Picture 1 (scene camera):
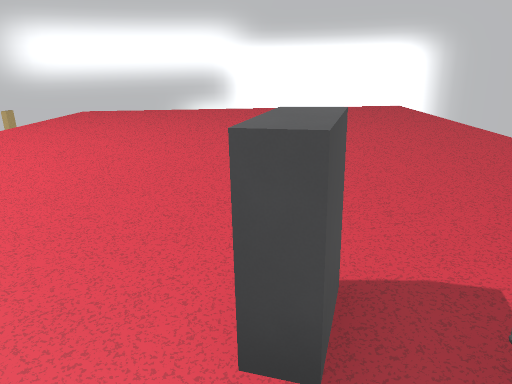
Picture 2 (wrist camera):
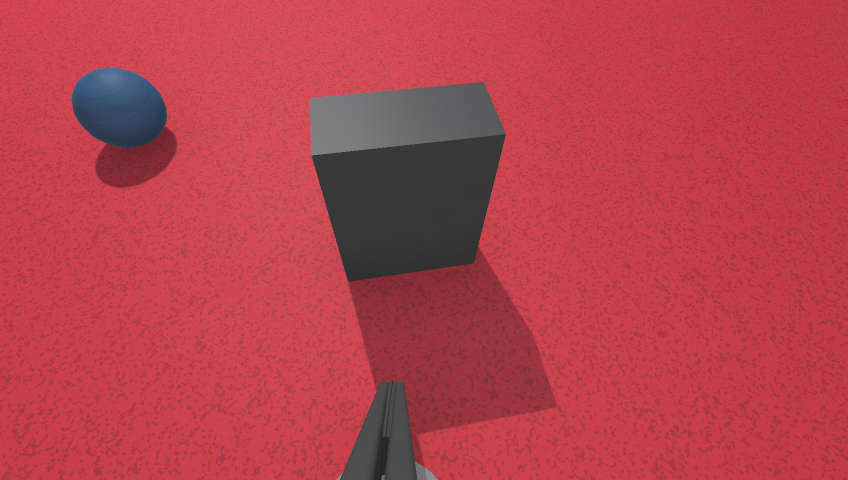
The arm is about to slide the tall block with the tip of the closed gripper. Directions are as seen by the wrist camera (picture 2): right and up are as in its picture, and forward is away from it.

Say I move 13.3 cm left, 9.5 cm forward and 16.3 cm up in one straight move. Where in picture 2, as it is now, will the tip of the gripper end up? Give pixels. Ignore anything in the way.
(201, 93)

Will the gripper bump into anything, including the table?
No

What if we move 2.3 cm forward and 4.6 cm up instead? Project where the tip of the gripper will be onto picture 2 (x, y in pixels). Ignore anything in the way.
(396, 283)

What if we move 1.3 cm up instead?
(392, 367)
